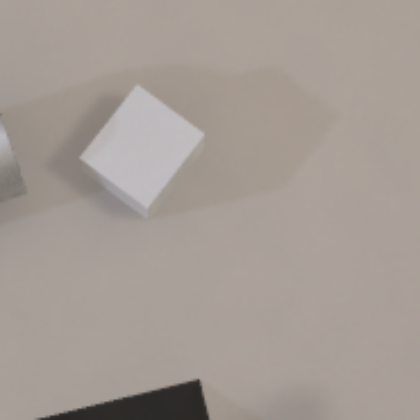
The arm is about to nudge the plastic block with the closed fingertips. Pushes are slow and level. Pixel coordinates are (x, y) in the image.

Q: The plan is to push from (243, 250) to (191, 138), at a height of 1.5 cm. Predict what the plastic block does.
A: It slides, and turns counterclockwise by about 25° (seen from above).
